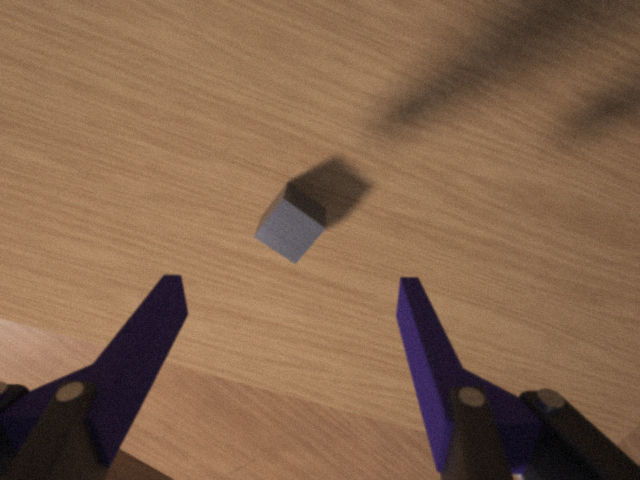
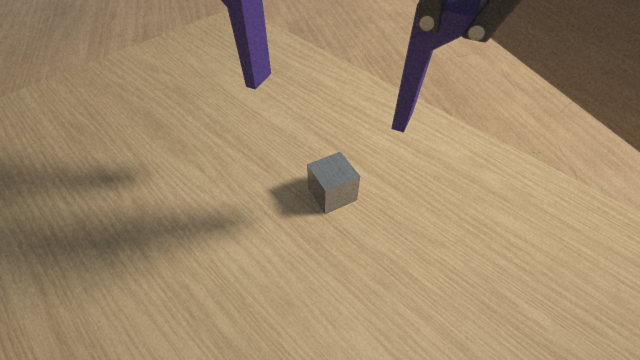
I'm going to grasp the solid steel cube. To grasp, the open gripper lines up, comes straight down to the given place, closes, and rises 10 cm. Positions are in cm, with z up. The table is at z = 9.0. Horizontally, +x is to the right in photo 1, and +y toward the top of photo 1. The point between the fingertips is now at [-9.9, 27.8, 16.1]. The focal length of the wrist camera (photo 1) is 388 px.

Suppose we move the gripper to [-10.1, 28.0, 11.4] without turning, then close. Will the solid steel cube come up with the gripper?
No.

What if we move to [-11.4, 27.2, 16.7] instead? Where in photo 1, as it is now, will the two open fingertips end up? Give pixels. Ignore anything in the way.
[134, 320] and [351, 322]

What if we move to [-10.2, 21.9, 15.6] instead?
[204, 410] and [374, 412]

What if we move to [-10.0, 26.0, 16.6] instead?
[184, 350] and [392, 352]

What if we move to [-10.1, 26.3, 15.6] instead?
[189, 322] and [384, 324]

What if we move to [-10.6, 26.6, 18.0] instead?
[146, 367] and [381, 370]

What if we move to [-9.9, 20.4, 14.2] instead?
[224, 408] and [375, 410]

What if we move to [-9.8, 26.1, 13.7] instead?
[213, 296] and [385, 298]
